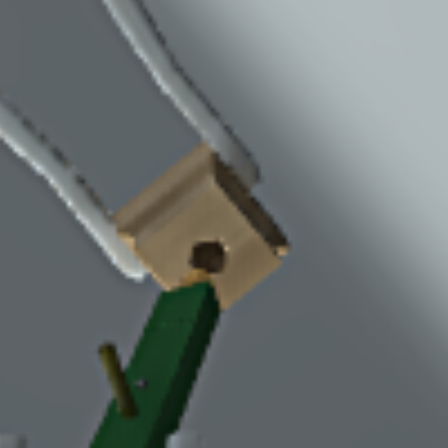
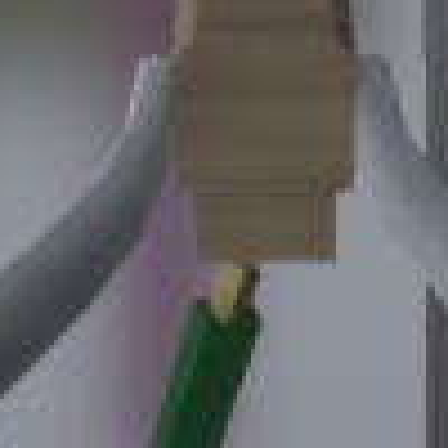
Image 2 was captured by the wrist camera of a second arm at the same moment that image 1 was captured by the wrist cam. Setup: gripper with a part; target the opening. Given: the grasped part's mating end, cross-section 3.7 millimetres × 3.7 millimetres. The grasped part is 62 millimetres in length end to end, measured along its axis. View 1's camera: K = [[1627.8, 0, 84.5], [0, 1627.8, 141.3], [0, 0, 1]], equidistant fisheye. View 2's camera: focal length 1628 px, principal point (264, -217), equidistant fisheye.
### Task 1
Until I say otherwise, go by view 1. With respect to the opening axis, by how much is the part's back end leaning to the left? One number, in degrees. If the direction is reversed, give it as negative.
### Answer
12.3

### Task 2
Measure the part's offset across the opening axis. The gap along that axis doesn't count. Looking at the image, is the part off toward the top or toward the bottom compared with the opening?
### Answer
It's off toward the bottom of the image.

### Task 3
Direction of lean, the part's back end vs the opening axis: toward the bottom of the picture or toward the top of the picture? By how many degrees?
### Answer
down, 8.5 degrees

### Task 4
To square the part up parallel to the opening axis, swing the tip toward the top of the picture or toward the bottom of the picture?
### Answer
down

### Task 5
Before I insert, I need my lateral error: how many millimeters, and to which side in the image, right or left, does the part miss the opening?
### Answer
1.4 mm, left

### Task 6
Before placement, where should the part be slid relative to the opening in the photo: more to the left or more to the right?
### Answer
It should be slid more to the right.

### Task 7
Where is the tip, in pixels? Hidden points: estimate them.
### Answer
(199, 280)

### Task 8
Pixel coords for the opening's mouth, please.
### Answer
(209, 257)

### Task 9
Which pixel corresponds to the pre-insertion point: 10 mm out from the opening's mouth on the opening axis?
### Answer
(215, 276)

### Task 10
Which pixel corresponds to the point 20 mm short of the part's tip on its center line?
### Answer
(171, 350)

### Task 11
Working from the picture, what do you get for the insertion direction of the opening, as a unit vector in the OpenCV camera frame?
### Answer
[0.00, -0.15, 0.99]

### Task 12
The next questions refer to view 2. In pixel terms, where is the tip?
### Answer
(244, 260)

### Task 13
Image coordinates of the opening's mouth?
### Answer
(266, 221)

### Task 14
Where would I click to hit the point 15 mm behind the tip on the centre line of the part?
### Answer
(208, 373)

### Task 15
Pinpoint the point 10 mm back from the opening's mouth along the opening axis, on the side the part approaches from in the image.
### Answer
(266, 302)

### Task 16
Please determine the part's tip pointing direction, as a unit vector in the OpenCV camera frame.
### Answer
[0.25, -0.91, -0.32]

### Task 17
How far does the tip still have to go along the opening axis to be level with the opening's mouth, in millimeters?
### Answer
5.0 mm

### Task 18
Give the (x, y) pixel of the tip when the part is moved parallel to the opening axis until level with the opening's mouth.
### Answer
(243, 219)

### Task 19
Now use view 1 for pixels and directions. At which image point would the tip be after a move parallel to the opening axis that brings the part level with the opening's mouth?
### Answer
(197, 270)

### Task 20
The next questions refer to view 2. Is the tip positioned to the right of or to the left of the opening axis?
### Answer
left
